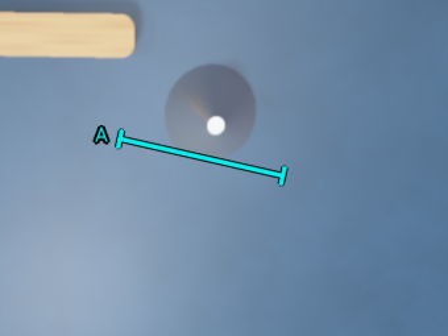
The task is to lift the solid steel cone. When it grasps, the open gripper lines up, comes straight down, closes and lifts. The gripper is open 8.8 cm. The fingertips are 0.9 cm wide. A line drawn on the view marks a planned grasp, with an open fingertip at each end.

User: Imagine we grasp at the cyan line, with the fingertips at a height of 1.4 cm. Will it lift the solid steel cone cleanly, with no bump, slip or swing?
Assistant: No
